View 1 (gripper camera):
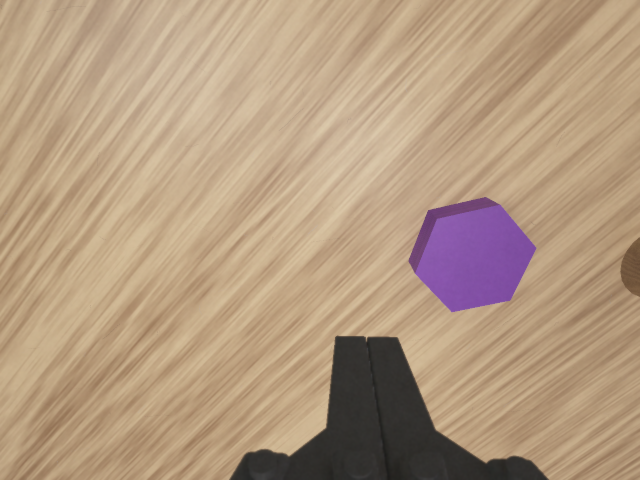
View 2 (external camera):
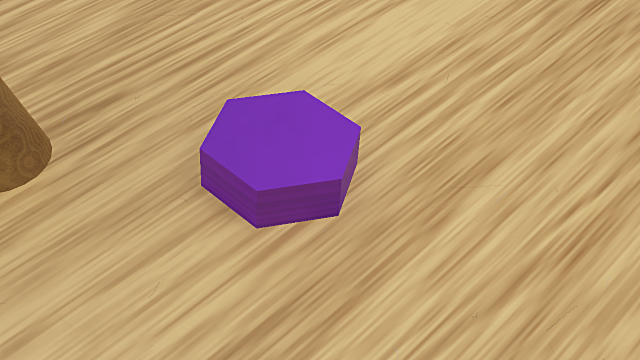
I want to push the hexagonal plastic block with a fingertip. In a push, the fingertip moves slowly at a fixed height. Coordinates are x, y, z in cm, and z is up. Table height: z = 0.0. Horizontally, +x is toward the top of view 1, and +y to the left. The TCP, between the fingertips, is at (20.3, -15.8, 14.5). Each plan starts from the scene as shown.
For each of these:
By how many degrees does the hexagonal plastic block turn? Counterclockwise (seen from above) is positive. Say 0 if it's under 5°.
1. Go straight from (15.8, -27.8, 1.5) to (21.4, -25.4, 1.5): 32
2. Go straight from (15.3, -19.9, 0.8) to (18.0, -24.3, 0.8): 31
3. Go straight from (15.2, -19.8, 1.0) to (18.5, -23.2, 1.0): 0
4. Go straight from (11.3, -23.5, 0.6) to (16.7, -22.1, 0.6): -19
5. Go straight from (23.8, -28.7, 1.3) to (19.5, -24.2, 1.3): 0
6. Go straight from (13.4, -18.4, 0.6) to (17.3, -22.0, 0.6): 0
